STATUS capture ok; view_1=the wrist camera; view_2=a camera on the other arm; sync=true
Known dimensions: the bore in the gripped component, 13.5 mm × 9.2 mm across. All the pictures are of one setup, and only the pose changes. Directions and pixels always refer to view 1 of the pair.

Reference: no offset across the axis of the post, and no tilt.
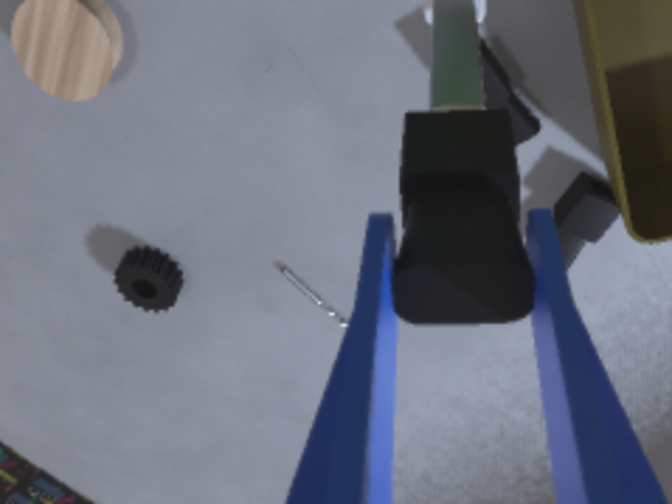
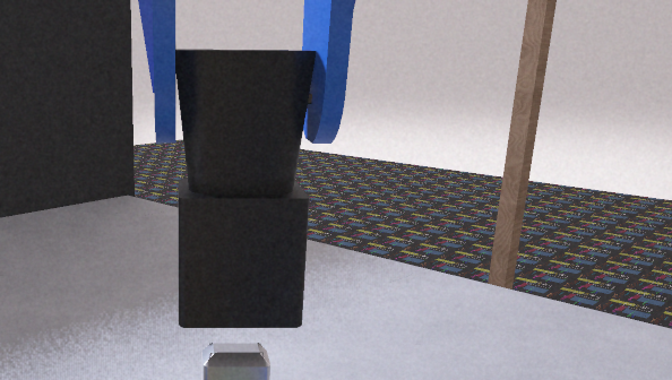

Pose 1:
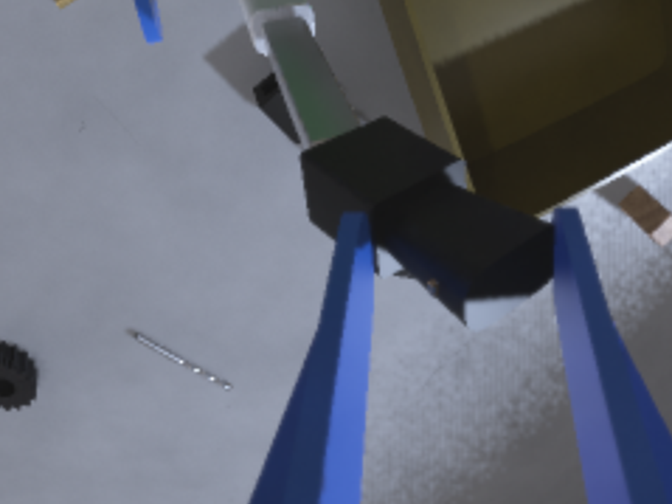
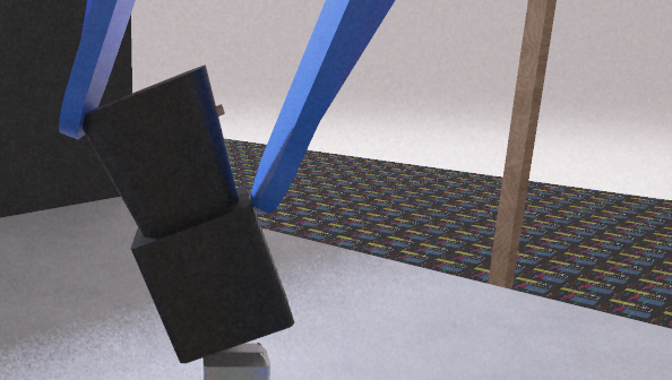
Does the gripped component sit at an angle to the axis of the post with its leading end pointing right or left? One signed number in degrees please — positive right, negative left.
-21
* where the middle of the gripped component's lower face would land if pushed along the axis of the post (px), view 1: (343, 158)
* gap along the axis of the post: 4.0 mm

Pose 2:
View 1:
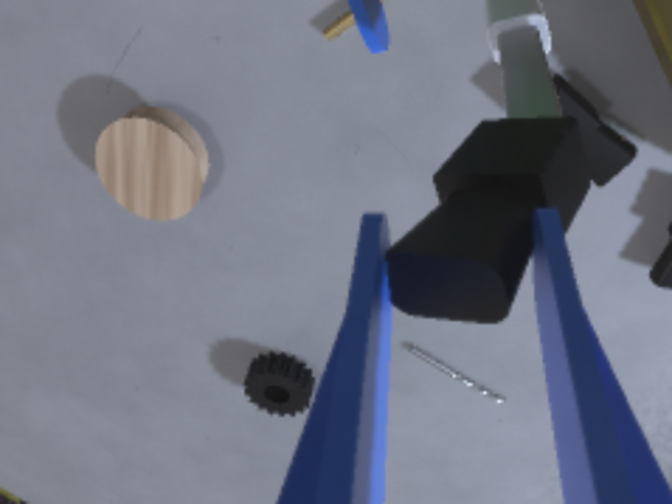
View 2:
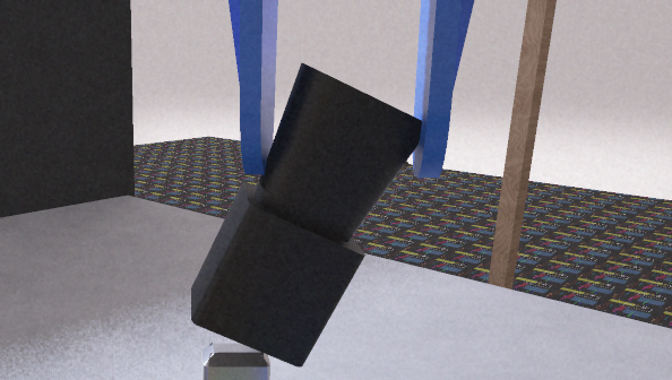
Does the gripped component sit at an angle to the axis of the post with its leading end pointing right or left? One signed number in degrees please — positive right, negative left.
+24
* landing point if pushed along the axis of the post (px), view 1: (533, 143)
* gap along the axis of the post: 4.9 mm

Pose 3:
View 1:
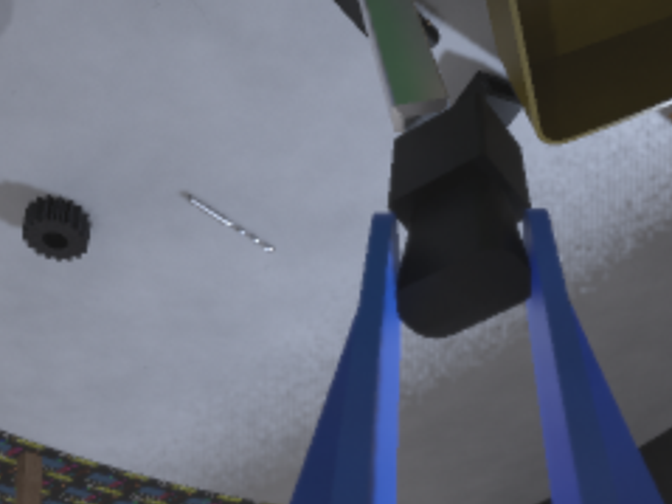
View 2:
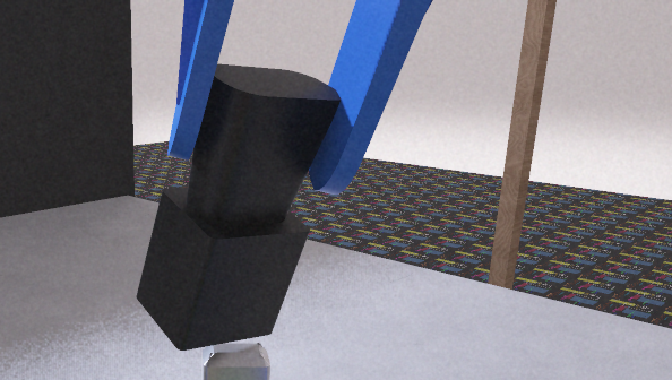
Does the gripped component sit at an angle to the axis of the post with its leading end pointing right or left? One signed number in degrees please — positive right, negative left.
+10
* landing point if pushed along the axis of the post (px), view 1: (451, 128)
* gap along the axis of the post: 5.3 mm
